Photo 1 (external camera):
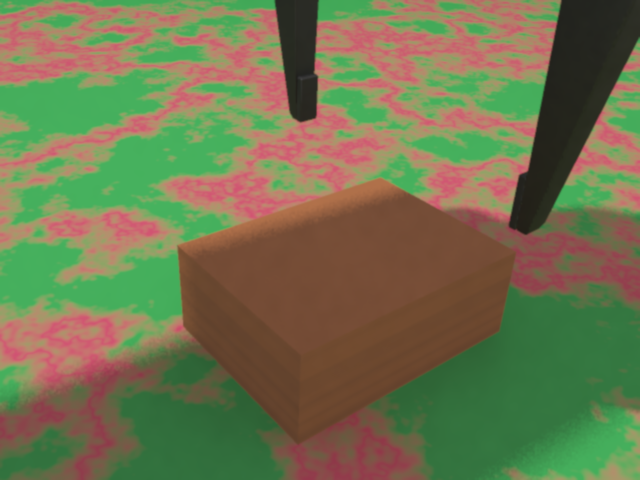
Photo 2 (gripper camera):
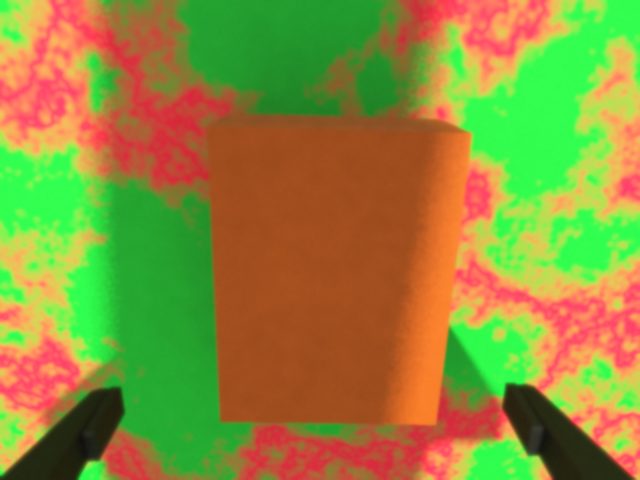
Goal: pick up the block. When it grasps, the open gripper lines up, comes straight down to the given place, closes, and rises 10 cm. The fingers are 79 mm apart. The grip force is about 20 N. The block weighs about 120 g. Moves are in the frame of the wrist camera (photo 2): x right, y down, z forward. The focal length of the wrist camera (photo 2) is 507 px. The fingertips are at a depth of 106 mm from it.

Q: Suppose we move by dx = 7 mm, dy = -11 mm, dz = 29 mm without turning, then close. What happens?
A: It's held firmly, and lifts cleanly.

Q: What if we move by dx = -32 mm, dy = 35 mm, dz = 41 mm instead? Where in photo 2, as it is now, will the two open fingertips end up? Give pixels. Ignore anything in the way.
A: [69, 477] and [343, 473]

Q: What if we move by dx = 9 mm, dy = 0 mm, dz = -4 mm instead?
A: [163, 405] and [556, 400]

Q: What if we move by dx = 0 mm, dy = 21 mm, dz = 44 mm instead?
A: [182, 424] and [449, 420]
